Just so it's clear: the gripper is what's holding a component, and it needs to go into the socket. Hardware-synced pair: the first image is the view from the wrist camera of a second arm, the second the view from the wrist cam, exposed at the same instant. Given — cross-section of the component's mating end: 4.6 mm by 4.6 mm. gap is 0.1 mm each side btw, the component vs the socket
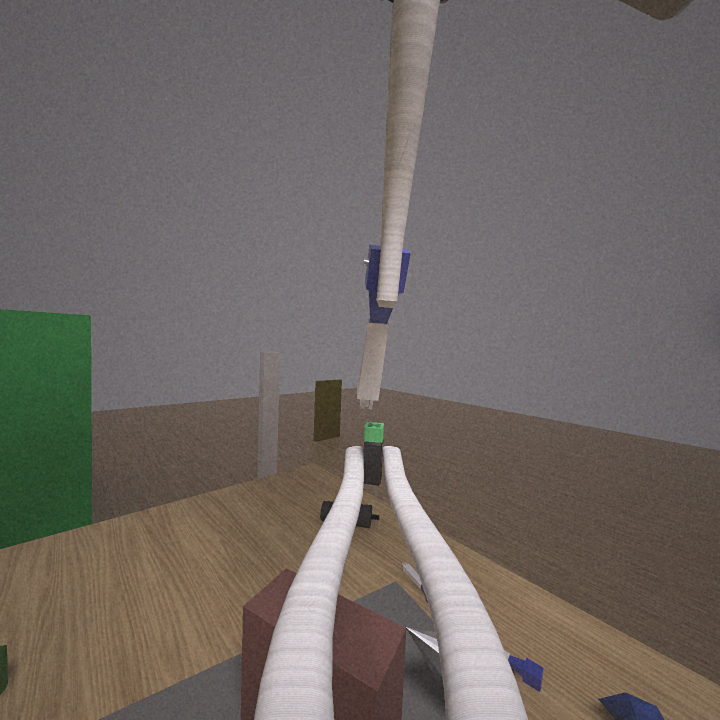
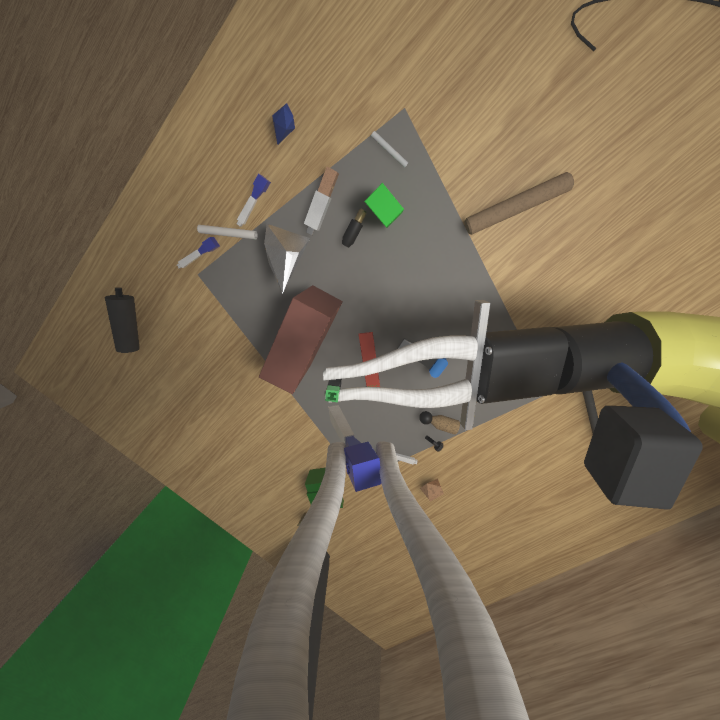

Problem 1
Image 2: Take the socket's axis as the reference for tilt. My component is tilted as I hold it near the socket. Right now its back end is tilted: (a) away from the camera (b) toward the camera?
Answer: b
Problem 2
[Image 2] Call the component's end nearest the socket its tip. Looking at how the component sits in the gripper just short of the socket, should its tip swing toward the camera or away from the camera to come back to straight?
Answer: Its tip should swing 10° toward the camera.
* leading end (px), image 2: (332, 409)
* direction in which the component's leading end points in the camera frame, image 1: [-0.11, 0.89, 0.44]
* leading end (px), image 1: (365, 405)
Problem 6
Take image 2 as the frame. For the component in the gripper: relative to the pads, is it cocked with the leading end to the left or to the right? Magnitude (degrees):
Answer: 16° left
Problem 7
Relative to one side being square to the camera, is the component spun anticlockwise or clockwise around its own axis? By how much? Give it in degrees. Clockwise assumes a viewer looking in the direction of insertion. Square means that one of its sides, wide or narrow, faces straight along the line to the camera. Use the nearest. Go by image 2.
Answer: Unclear from this view: probably between 45° clockwise and 12° clockwise. I'd look again from closer, or from another side.
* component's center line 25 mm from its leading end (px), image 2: (344, 431)
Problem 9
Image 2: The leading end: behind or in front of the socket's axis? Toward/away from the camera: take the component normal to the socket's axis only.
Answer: behind
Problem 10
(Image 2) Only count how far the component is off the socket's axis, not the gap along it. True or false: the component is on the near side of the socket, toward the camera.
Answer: False
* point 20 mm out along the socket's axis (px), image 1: (376, 376)
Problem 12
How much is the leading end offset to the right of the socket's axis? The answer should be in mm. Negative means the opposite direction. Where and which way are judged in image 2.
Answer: 2.0
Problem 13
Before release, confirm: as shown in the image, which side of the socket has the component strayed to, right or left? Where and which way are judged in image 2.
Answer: Right
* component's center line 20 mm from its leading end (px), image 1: (372, 360)
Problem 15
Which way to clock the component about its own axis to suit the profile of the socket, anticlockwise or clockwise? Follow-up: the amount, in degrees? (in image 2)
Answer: Hard to tell from this view: probably between 35° clockwise and 5° clockwise. A closer look or another angle would help.
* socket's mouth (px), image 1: (374, 425)
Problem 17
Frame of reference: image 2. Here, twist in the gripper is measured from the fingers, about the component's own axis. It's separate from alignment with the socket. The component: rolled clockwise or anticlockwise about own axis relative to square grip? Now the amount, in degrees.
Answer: Unclear from this view: probably between 7° clockwise and 22° anticlockwise. A closer look or another angle would help.
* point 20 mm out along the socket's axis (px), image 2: (327, 415)
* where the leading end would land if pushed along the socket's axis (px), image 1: (365, 425)
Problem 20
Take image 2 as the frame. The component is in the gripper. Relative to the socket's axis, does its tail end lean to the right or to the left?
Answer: right
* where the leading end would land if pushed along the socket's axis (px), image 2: (334, 401)
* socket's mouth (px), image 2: (331, 396)
